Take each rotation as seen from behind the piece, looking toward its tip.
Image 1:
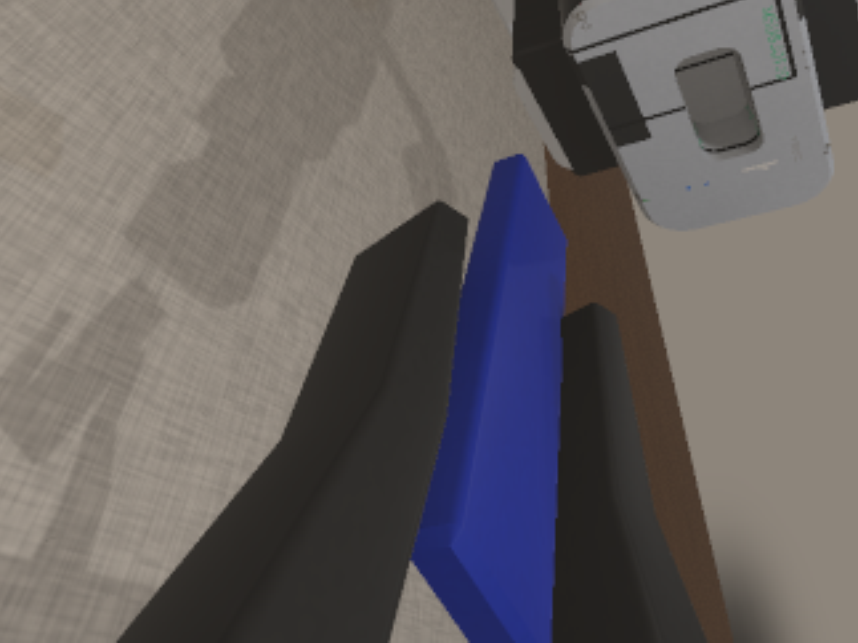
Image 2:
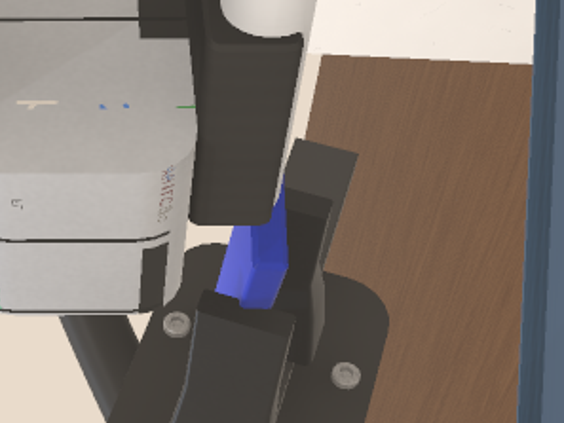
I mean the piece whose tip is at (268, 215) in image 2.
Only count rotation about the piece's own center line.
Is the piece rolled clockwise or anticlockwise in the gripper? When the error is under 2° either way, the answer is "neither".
clockwise

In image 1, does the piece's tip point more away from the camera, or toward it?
away

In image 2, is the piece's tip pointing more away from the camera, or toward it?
toward
